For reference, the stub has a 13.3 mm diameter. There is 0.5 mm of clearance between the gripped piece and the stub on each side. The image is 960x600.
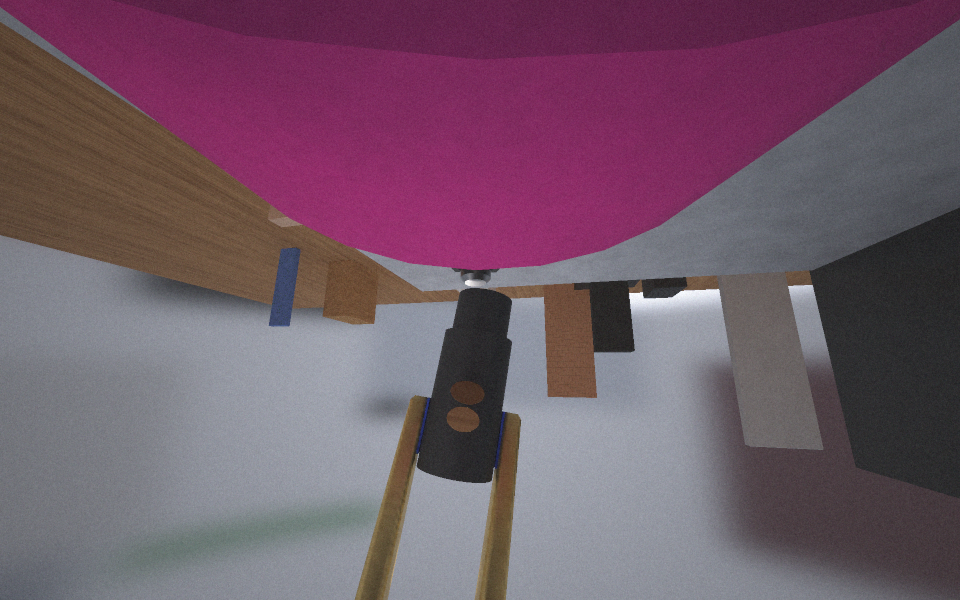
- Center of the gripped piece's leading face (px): [485, 298]
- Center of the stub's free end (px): [475, 283]
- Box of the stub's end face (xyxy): [464, 279, 486, 286]
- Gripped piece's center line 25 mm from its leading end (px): [475, 355]
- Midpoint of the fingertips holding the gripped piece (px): [466, 404]
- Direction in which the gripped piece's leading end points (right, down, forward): [0.17, -0.93, 0.31]
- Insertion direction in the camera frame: [0.01, -0.95, 0.31]
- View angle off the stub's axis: 69°
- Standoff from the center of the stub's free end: 7 mm
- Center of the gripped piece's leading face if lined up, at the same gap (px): [475, 297]
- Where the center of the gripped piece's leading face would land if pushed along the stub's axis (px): [485, 283]
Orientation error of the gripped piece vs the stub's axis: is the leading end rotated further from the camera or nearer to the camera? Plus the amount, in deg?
0°
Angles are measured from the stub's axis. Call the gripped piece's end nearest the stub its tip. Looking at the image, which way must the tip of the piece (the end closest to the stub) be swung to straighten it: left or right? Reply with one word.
left
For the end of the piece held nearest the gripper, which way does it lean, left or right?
left
